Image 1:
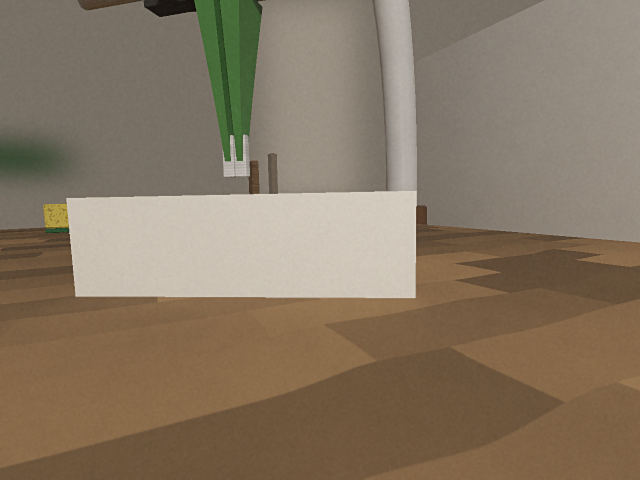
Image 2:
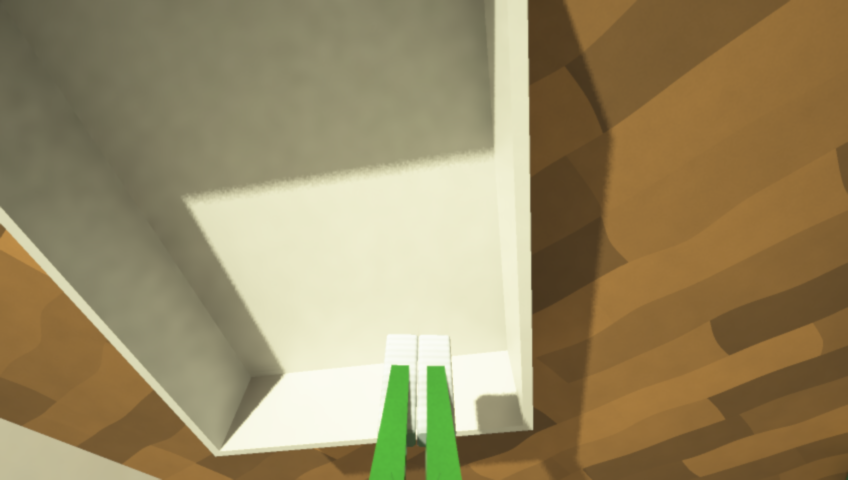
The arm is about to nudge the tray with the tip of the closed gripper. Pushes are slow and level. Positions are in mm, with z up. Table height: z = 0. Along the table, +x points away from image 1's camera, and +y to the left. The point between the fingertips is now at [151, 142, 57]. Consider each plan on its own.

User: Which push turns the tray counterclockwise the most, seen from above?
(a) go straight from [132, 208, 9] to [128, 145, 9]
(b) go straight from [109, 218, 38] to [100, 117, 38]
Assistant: (b)

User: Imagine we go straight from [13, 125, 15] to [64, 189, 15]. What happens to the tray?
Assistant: It slides, and turns clockwise by about 20° (seen from above).

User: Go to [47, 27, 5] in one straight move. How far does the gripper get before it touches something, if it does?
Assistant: About 129 mm

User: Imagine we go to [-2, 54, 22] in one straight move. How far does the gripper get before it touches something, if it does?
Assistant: About 143 mm

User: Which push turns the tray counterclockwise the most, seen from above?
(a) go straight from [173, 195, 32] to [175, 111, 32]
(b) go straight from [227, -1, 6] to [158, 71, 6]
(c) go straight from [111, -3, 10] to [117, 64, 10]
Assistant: (b)

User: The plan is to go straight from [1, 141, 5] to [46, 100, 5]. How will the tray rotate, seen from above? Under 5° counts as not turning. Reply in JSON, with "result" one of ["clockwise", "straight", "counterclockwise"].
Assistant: {"result": "counterclockwise"}

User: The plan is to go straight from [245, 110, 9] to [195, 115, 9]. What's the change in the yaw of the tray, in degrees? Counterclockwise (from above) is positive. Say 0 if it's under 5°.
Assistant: 0

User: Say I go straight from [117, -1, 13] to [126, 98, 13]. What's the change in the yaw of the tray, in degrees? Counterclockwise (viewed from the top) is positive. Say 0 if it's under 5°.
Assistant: 0

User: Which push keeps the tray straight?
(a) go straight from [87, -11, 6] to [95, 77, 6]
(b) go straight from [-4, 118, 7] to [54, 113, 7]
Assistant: (b)
